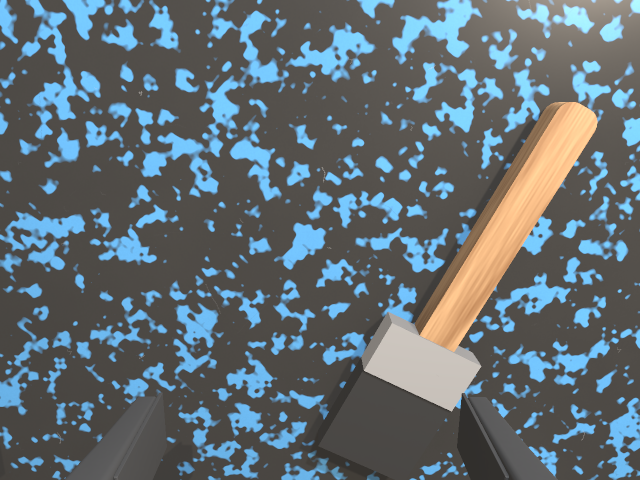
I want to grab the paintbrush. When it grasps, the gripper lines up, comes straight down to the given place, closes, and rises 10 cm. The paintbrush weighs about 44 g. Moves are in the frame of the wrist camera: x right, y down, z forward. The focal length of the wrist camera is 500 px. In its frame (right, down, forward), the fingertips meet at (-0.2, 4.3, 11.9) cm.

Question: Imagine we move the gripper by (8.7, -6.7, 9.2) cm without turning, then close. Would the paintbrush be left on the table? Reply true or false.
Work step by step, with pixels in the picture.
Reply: Open fingertips: (440, 183) and (605, 184)
Their height above the table: 0.7 cm
Way in: clear.
The fingers overlap it by 0.5 cm from their tips.
Width at the pads: 2.6 cm
Once gripped, the pads press on it head-on.
Weight: about 44 g
Center of mass: (436, 333), 7.7 cm horizontally from the middle of where it's gripped
The pads can hold that.
Answer: false
